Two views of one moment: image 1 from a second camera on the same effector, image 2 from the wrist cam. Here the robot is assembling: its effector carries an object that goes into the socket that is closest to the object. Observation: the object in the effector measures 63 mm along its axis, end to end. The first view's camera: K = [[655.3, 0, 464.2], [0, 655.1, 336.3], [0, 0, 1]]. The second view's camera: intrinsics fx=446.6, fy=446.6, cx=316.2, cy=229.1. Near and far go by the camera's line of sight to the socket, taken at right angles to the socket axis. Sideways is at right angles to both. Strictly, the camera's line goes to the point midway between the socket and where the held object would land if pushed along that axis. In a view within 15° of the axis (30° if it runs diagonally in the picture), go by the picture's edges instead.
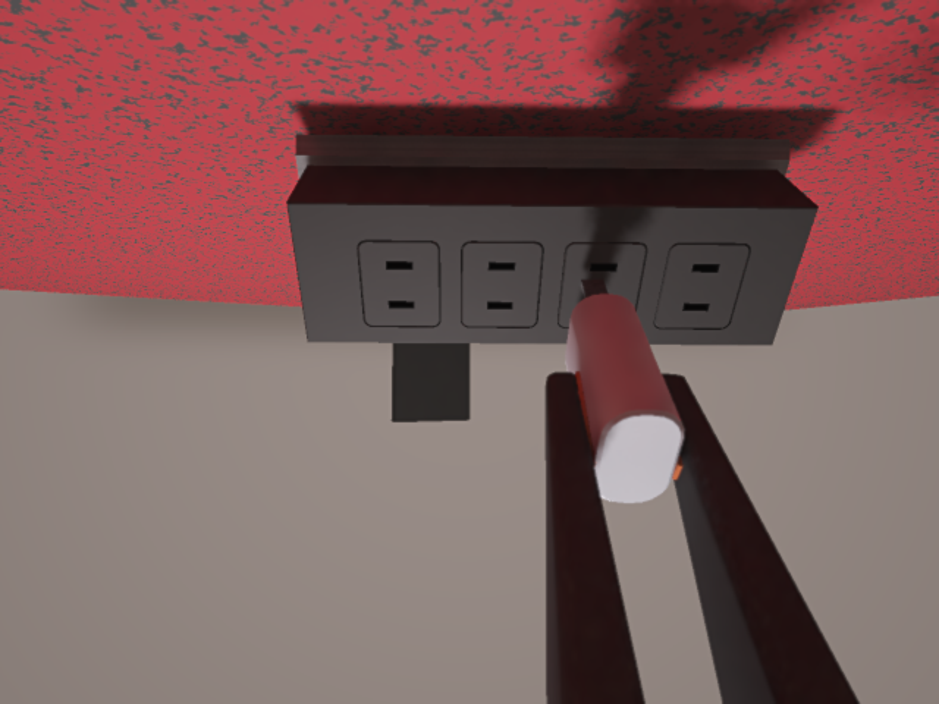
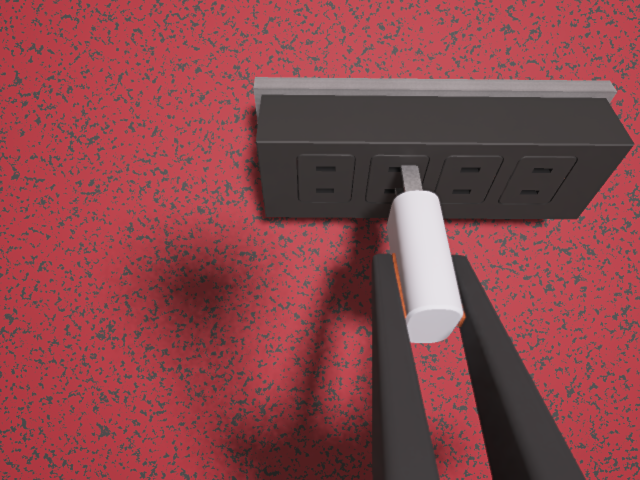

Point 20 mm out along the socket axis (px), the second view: [401, 219]
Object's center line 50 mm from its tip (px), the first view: [624, 418]
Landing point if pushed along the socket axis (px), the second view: [405, 174]
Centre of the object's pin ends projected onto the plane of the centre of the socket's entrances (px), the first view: [587, 297]
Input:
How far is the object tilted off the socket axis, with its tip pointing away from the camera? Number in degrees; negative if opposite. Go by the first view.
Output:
0
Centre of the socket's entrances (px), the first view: [600, 287]
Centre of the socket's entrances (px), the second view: [395, 180]
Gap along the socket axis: 1.7 mm
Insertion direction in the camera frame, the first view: [0.00, -0.56, 0.83]
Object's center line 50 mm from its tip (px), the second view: [424, 289]
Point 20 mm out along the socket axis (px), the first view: [614, 326]
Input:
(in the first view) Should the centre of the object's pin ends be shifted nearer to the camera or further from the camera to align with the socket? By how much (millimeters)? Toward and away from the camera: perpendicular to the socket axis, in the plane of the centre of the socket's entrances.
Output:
Nearer, 1.9 mm
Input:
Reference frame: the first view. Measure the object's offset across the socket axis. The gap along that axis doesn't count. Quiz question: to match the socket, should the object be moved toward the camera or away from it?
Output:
Toward it
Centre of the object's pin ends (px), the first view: [588, 300]
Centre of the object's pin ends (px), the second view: [406, 177]
